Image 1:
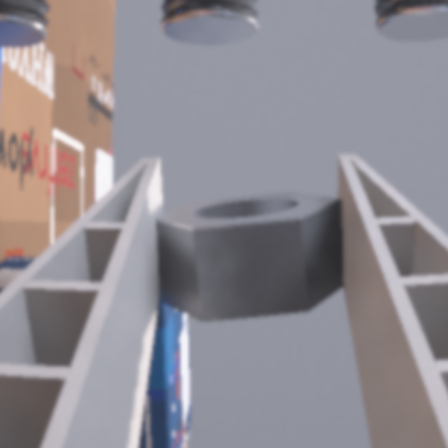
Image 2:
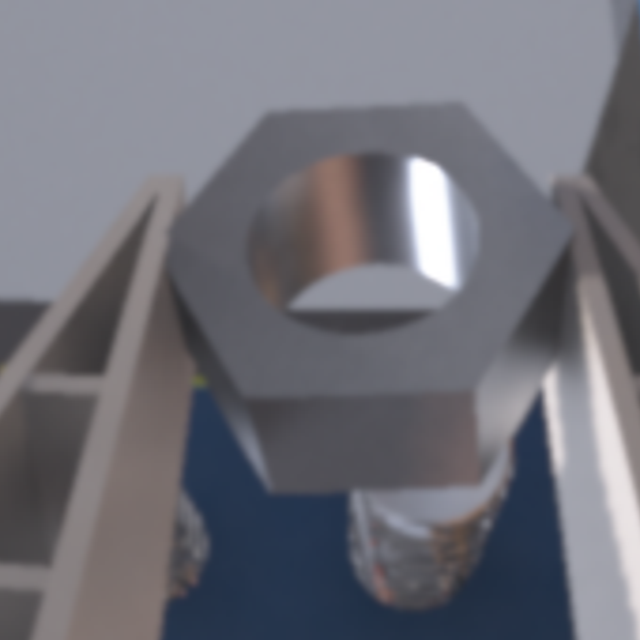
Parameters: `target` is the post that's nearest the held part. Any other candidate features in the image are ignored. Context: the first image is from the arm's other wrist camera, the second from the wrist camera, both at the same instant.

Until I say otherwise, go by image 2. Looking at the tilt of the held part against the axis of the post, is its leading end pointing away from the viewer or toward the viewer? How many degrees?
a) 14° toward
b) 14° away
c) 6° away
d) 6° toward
a

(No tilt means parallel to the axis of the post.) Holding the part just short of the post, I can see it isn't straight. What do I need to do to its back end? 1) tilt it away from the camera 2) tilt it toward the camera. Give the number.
2

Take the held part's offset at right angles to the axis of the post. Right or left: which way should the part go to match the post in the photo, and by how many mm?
Right, 5.3 mm

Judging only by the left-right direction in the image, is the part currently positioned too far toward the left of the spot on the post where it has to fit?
Yes

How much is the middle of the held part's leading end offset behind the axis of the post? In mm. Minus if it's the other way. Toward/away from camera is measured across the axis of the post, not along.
+0.3
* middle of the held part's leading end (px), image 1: (245, 208)
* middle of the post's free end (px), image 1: (209, 32)
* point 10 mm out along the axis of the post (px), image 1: (209, 92)
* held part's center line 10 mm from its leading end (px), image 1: (251, 271)
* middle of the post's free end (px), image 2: (431, 448)
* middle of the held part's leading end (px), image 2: (377, 347)
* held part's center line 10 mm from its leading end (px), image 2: (366, 270)
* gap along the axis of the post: 28.1 mm
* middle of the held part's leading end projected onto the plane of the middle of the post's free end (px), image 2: (375, 441)
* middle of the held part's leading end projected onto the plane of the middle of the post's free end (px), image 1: (242, 33)

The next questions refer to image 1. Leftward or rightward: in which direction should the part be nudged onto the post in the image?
Leftward

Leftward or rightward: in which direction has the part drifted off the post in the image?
Rightward
